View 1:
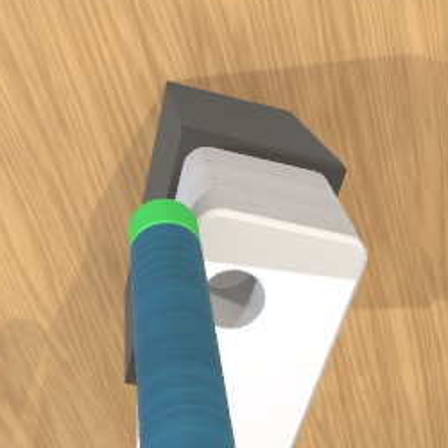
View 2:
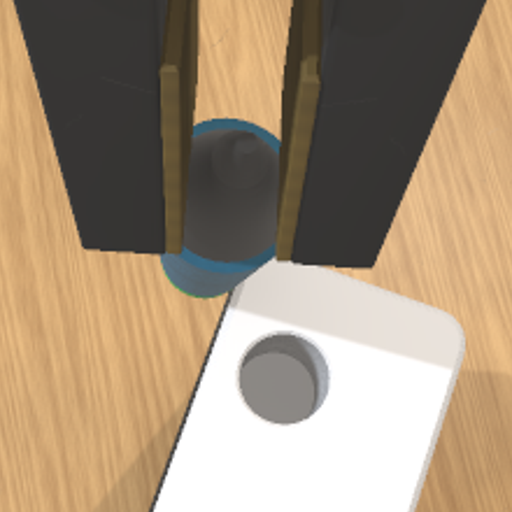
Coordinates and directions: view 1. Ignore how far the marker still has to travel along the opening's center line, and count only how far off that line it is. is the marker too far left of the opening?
yes
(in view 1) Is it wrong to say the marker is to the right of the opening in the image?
Yes
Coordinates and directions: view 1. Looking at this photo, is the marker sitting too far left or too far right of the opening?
It's sitting too far left.
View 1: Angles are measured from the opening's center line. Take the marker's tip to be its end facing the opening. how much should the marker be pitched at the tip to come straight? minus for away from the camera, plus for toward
-10°
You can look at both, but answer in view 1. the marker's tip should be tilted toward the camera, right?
no
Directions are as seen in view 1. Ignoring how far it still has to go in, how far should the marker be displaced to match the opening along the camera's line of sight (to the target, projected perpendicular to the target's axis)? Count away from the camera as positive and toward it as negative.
+24.3 mm
